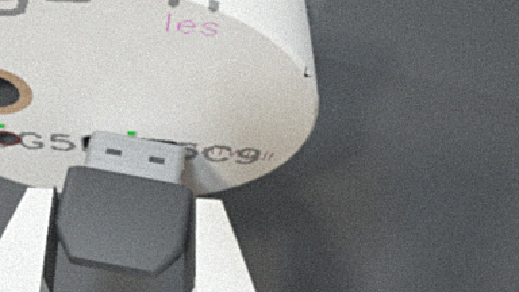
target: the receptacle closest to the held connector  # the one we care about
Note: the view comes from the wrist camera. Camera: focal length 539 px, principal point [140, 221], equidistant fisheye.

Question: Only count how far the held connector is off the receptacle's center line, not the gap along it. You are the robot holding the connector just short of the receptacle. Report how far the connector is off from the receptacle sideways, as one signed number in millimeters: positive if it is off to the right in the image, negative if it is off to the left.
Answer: +1.9 mm
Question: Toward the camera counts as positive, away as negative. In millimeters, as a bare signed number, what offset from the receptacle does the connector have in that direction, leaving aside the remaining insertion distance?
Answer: 3.8
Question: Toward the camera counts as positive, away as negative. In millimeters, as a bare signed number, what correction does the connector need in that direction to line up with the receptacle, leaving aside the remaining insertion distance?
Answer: -3.8
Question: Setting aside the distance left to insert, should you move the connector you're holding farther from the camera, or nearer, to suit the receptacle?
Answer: Farther
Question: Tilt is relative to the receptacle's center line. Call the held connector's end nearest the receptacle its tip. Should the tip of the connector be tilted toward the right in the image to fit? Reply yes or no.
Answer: no
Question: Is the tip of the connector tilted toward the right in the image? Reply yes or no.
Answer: yes
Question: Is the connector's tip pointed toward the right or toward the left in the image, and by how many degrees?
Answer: Toward the right, 7°
